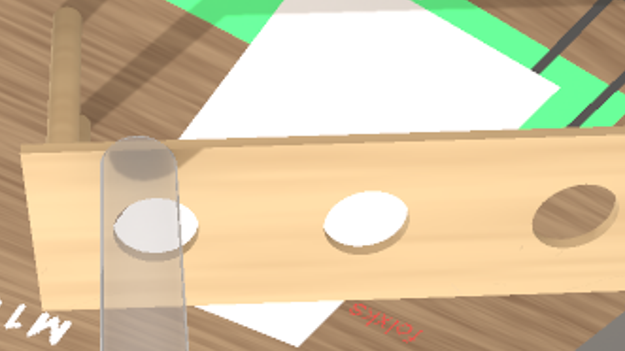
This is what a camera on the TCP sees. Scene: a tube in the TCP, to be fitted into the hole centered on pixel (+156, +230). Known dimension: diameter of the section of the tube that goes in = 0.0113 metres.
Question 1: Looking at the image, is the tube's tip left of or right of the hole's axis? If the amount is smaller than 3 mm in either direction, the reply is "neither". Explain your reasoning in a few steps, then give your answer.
Tip at (138, 163), hole at (156, 230)
Gap along the axis ≈ 1.1 mm
Pushed straight in, it lands at (138, 158)
Its miss has a component of 15.6 px left
Scale that way ≈ 6.6 px/mm
Offset = 15.6 / 6.6 = 2.4 mm
Answer: neither
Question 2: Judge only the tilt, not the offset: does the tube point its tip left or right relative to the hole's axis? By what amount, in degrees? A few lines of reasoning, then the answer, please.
Tip at (138, 163)
30 mm back along its center line: (143, 313)
If it were straight, that would be at (142, 313)
The difference has a component of 1.1 px right
At about 7.7 px/mm, that's 1.1 / 7.7 = 0.1 mm
Its back end leans asin(0.1 / 30) = 0° that way
Answer: 0°
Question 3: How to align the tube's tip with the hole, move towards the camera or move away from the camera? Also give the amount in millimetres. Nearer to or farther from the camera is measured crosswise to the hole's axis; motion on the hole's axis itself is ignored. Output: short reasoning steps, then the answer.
Tip at (138, 163), hole at (156, 230)
Gap along the axis ≈ 1.1 mm
Pushed straight in, it lands at (138, 158)
Its miss has a component of 72.7 px towards the camera
Scale that way ≈ 5.01 px/mm
Offset = 72.7 / 5.01 = 14.5 mm
Answer: Away, 14.5 mm
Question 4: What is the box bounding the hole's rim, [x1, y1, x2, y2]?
[113, 198, 198, 261]
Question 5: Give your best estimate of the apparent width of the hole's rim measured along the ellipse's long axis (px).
86 px
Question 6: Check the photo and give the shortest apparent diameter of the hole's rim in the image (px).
63 px
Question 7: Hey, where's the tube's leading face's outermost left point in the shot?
(103, 164)
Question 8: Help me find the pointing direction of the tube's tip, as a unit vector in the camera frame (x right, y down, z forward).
[-0.05, -0.77, 0.64]
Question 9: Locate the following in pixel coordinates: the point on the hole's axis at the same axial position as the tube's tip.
(156, 235)
